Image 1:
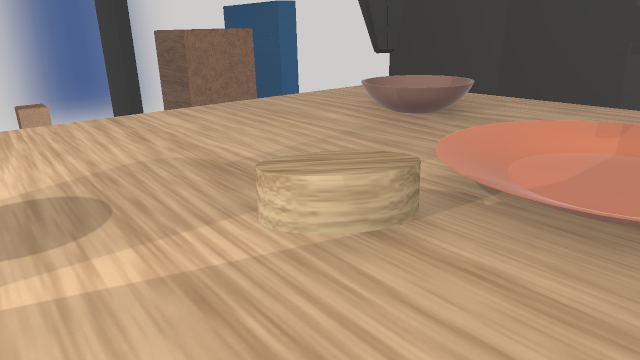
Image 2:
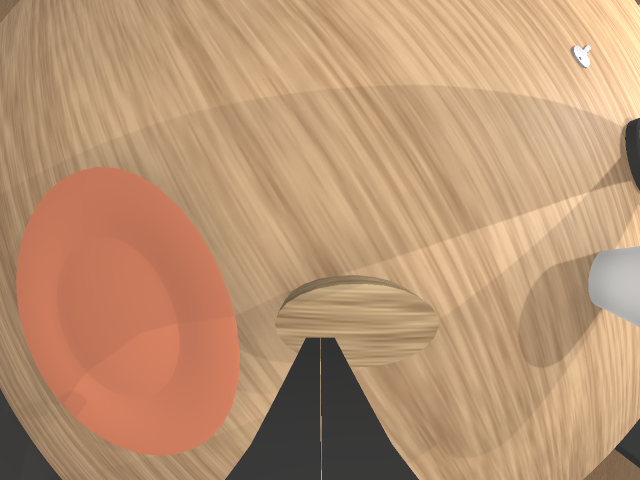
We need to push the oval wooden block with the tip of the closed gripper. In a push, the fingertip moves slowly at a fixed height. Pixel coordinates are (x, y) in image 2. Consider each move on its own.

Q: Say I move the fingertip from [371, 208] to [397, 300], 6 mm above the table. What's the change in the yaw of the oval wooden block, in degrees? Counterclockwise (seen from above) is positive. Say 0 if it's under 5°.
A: -37

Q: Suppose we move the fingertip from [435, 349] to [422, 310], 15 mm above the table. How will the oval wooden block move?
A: It slides, and turns counterclockwise by about 15° (seen from above).

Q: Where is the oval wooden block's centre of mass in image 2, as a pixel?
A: [356, 319]
